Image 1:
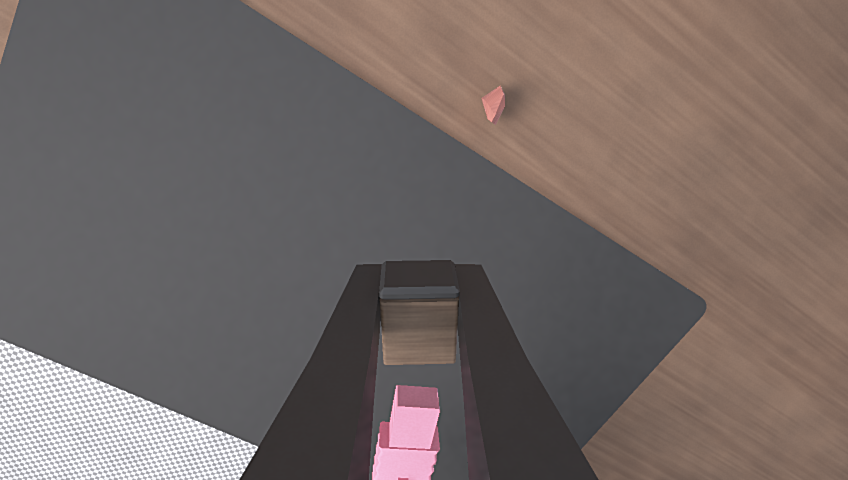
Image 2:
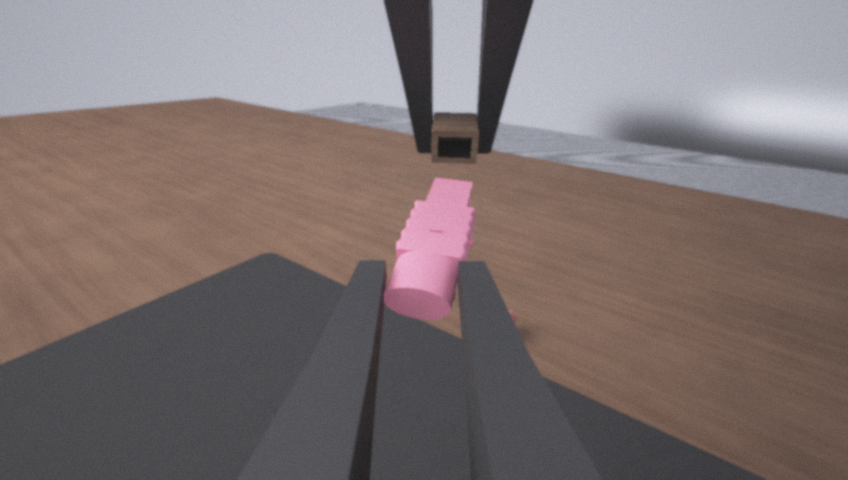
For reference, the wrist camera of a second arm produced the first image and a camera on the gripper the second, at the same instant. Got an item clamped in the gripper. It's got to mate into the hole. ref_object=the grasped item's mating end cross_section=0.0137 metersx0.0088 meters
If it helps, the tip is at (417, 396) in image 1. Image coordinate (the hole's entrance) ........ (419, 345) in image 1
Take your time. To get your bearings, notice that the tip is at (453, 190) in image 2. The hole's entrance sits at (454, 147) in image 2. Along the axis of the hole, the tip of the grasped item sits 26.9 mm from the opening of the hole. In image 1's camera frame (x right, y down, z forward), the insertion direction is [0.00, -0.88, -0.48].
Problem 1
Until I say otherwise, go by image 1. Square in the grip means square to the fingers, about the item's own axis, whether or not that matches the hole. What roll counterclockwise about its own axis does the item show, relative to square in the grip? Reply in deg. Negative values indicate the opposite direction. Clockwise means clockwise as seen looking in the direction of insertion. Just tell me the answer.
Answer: -1

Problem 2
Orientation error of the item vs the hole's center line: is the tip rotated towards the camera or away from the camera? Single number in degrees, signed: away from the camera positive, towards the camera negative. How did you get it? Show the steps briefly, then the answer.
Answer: Tip at (417, 396)
30 mm back along its center line: (405, 455)
If it were straight, that would be at (418, 455)
The difference has a component of 0.6 px towards the camera
At about 2.63 px/mm, that's 0.6 / 2.63 = 0.2 mm
Its tail end leans asin(0.2 / 30) = 0° that way
Answer: 0

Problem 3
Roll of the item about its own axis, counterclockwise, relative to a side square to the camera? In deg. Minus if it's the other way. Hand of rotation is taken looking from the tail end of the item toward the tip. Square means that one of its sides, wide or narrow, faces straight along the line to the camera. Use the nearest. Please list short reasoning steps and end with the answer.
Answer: Across its tip, its midline runs from (397, 395) to (437, 398)
Square to the camera, that would run from (398, 391) to (437, 401)
So it's rolled about 12° clockwise
Answer: -12

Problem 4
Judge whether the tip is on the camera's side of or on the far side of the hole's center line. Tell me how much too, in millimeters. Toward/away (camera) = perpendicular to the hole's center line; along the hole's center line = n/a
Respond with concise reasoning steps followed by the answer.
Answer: Image 1: tip at (417, 396), hole at (419, 345)
Image 2: tip at (453, 190), hole at (454, 147)
Let g be the gap along the axis, d the offset away from image 1's camera, and s the offset to the right in image 1
s ≈ -0.4 mm
In image 1 it looks 16.0 mm out along the axis: 0.73 g - 0.68 d = 16.0
In image 2 it looks 15.5 mm out along the axis: 0.4 g + 0.92 d + 0.03 s = 15.5
Solving: g = 26.8 mm, d = 5.2 mm
Answer: 5.2 mm to the far side

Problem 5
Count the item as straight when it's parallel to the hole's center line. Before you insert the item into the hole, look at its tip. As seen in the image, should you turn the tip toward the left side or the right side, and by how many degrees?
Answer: The left side, 9 degrees

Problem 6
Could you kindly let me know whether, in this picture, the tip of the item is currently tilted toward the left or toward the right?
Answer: The tip is tilted toward the right.
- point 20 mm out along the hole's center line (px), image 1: (419, 395)
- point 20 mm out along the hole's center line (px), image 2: (454, 169)
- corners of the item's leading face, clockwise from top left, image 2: (436, 177), (471, 182), (469, 202), (435, 197)
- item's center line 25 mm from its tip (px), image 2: (441, 226)
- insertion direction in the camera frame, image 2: [0.07, -0.58, 0.81]
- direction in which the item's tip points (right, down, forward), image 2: [0.22, -0.57, 0.79]
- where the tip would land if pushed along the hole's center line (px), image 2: (453, 159)
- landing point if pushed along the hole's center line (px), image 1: (417, 332)

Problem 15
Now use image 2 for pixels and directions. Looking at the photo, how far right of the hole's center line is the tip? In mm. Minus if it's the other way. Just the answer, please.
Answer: -0.6

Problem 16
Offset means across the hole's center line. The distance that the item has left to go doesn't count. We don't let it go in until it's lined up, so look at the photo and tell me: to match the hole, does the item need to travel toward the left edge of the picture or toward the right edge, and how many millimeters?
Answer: Toward the right edge, 0.6 mm

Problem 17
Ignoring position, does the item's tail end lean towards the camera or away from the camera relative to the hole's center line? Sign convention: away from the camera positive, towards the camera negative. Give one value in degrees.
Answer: -1

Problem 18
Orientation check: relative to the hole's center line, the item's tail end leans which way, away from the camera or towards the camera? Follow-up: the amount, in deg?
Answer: 1 degree towards
